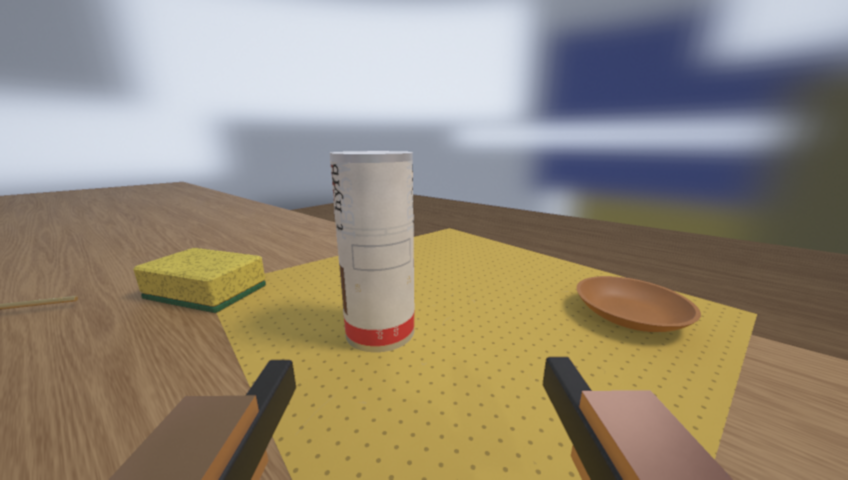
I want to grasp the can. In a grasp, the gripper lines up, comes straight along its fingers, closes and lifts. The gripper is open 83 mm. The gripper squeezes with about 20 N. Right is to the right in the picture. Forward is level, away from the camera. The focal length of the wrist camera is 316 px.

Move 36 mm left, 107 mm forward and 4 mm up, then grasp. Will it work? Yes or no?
No

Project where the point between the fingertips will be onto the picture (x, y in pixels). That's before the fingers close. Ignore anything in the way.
(367, 253)

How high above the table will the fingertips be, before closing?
71 mm

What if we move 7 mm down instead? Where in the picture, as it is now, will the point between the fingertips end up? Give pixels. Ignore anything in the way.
(420, 387)

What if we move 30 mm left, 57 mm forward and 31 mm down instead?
(365, 345)
